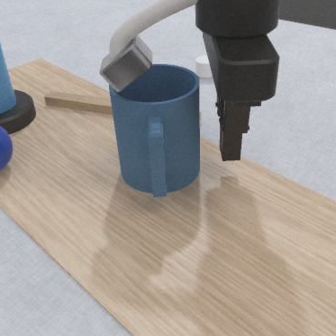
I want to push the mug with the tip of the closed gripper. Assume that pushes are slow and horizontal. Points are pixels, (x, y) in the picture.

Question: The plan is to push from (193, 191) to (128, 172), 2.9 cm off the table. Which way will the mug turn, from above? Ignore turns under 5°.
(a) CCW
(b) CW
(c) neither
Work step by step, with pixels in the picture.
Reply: In the picture, it goes mostly left.
The center of mass is at (158, 137). Projected to the push's height, it's at (158, 147).
The push's line passes below the center of mass.
Pushing left, below the center of mass, turns it clockwise.
Answer: b
